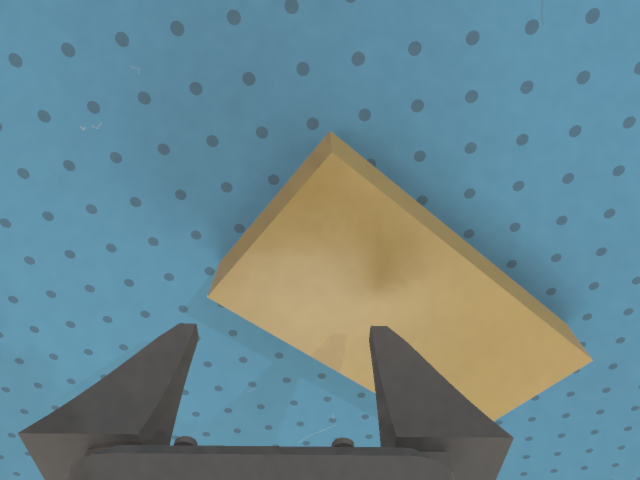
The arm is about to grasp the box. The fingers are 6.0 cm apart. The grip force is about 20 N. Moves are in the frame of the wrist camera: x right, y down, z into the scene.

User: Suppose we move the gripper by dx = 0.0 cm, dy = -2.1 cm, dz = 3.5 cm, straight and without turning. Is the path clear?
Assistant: No.

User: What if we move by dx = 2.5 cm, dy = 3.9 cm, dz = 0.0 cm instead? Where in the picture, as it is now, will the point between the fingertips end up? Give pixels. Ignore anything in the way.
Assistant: [356, 442]
